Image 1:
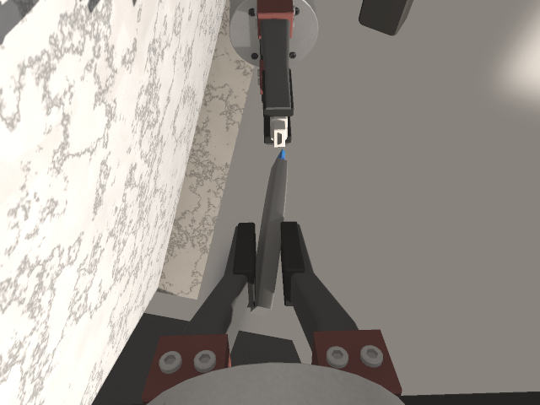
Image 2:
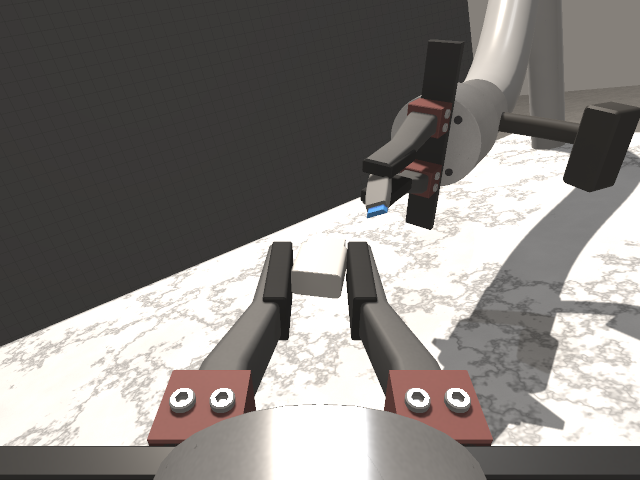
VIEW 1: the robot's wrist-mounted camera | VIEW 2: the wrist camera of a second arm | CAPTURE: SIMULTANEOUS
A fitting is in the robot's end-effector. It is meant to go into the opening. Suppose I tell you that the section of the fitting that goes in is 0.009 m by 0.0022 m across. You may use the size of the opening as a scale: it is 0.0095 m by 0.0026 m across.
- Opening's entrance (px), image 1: [279, 138]
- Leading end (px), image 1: [280, 155]
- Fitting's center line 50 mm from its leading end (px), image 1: [268, 248]
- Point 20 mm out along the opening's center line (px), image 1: [281, 165]
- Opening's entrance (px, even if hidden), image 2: [327, 244]
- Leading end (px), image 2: [376, 213]
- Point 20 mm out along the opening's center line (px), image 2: [335, 217]
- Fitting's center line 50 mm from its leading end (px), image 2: [380, 180]
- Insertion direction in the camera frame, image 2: [-0.17, 0.53, -0.83]
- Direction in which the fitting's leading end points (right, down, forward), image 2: [-0.16, 0.41, -0.90]
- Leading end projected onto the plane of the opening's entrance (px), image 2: [371, 250]
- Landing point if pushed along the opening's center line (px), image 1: [278, 116]
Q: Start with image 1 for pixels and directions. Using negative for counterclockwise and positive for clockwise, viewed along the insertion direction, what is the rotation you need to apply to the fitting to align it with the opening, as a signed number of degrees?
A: -21°
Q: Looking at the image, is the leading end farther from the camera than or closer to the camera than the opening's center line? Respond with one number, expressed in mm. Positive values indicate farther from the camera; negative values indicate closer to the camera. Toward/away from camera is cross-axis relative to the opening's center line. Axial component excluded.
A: -16.2
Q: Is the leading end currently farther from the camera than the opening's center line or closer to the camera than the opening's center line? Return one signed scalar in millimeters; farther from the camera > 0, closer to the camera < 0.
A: -16.2
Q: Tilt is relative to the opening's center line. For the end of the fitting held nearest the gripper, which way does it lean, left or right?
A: left
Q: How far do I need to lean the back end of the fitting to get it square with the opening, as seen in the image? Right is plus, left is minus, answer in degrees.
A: 8°
